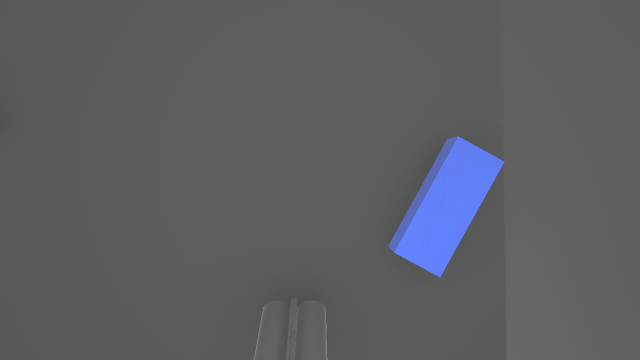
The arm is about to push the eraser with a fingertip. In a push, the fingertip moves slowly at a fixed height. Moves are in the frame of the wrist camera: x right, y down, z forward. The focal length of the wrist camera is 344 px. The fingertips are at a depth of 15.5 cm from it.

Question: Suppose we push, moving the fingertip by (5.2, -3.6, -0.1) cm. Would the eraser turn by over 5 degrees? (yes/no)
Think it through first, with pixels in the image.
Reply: The push goes from (294, 312) to (410, 232).
In the image, it goes mostly right.
The center of mass is at (443, 205).
The push's line passes through the center of mass.
Pushing right, through the center of mass, slides it with almost no turn.
Answer: no

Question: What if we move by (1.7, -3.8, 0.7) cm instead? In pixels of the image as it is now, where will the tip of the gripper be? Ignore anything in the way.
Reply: (332, 226)
